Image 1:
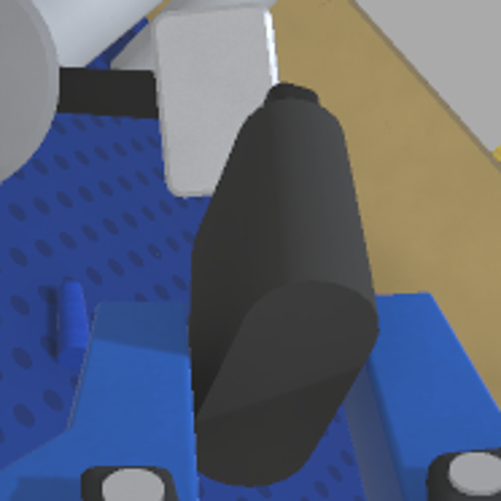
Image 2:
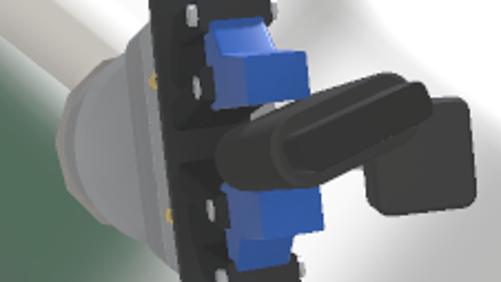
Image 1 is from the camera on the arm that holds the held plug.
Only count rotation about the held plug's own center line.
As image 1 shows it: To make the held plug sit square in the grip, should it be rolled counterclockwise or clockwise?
counterclockwise
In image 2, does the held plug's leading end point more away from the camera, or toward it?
toward
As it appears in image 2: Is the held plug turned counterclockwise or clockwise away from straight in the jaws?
counterclockwise
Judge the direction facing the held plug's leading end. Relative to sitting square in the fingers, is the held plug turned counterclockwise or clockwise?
counterclockwise
